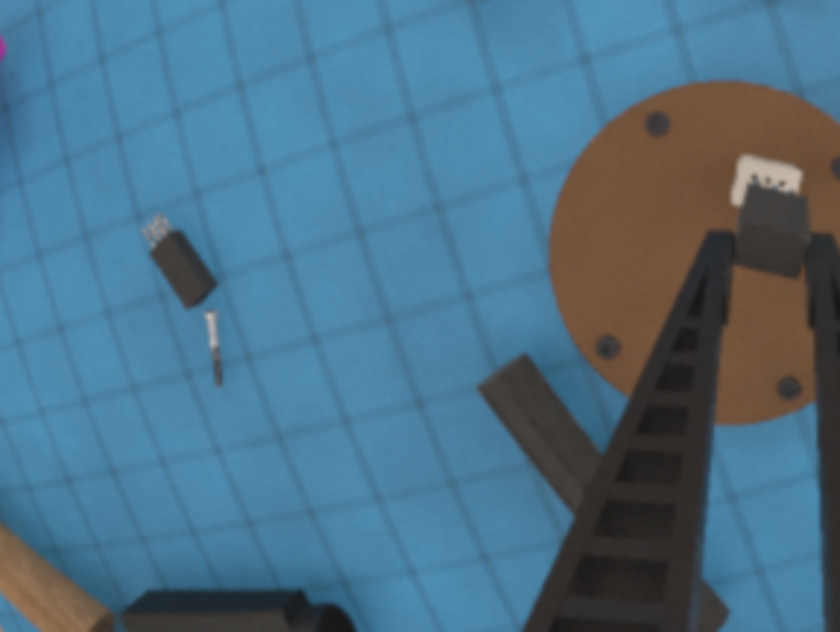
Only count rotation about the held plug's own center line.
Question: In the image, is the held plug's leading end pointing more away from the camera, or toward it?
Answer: away
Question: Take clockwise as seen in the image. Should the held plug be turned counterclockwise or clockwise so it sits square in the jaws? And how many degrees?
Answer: 13° counterclockwise
